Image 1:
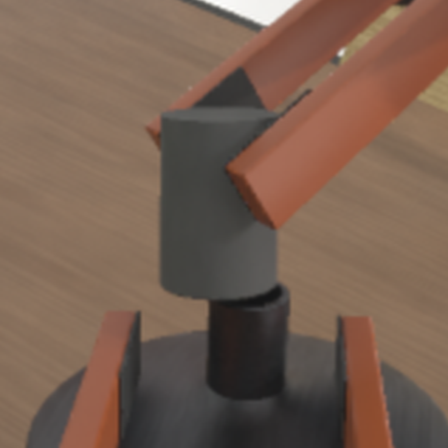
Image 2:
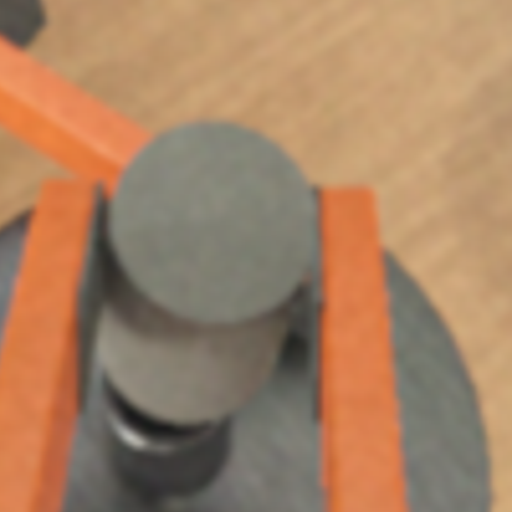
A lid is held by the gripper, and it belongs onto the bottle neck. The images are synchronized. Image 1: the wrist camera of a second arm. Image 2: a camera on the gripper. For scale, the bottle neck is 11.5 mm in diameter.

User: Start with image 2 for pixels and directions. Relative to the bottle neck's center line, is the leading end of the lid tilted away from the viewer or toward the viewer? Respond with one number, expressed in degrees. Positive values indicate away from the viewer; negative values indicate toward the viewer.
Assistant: 3
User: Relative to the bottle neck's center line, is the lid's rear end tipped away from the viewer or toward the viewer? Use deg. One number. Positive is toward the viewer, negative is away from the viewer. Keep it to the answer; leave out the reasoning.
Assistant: 3
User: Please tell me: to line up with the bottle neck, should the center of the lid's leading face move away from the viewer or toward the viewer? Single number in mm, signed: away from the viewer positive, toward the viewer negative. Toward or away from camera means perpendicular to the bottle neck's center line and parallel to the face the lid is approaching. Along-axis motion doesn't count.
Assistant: -3.9
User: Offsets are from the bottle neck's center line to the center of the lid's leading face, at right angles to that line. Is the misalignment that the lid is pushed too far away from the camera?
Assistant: Yes
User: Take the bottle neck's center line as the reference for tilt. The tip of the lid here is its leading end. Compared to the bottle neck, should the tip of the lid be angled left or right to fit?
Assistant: Right.
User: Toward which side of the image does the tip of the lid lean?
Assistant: Left
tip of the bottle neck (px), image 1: (249, 291)
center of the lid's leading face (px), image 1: (218, 283)
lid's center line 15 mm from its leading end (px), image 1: (219, 176)
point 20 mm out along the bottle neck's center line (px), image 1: (255, 153)
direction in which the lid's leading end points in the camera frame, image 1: [0.00, 1.00, 0.01]
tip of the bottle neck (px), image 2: (166, 380)
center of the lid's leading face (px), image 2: (187, 327)
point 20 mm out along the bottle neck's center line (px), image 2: (157, 284)
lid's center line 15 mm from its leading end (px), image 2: (204, 261)
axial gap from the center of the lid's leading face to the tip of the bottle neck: 1.5 mm
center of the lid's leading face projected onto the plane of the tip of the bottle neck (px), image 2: (187, 333)
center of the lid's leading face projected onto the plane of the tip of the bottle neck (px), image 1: (218, 293)
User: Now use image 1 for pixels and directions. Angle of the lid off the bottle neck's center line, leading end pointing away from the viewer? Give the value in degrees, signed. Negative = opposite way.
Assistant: -7
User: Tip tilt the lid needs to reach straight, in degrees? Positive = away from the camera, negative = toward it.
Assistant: +7°
